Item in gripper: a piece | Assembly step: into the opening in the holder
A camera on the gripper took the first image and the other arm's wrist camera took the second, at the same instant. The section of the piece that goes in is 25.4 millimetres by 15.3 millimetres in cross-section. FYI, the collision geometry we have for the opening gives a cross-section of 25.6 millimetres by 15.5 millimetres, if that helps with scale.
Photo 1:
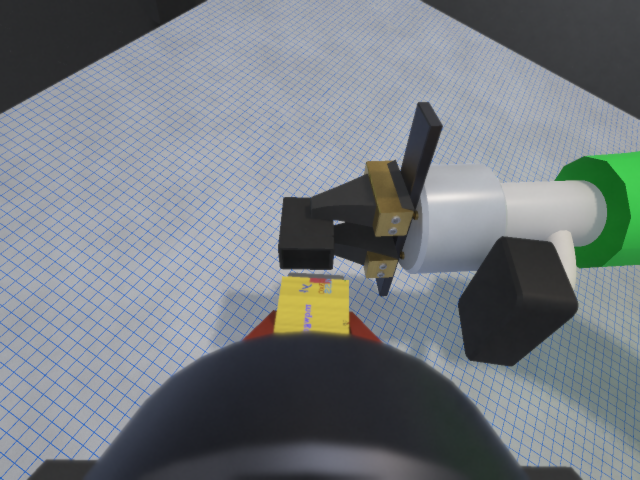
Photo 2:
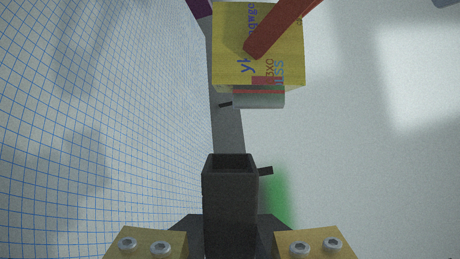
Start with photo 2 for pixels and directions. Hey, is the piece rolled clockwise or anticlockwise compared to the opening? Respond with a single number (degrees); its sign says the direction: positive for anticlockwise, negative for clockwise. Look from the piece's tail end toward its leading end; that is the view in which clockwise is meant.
0
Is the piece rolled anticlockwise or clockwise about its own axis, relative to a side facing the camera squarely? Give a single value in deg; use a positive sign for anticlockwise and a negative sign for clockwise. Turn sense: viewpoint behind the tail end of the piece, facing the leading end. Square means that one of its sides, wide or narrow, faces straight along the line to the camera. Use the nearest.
6
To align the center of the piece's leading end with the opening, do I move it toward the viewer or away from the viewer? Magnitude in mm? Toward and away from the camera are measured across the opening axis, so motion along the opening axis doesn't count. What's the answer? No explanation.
Away, 5 mm
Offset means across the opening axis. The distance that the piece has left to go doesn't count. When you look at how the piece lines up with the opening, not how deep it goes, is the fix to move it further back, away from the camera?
Yes
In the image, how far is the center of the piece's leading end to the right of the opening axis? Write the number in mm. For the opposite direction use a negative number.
9
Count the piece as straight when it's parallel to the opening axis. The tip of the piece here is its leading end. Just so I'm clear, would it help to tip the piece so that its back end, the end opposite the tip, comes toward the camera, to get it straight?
Yes
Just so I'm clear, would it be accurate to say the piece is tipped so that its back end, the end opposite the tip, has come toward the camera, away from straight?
No
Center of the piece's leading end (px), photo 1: x=316, y=282
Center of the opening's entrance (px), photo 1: x=306, y=259
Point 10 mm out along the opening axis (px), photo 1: x=305, y=274
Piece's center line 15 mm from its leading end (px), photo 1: x=313, y=310
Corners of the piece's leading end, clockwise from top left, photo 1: x=290, y=272, x=342, y=275, x=340, y=292, x=291, y=289
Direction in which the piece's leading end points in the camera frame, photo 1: [0.06, -0.76, 0.65]
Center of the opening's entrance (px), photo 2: x=229, y=162
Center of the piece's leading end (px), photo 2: x=254, y=108
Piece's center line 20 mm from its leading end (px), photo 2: x=254, y=52
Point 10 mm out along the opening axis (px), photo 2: x=229, y=136
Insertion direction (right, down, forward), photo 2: [0.00, 0.99, 0.13]
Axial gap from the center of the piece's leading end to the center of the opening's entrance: 21 mm
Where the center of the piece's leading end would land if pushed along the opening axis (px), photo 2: x=253, y=165
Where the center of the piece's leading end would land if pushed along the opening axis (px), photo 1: x=316, y=249
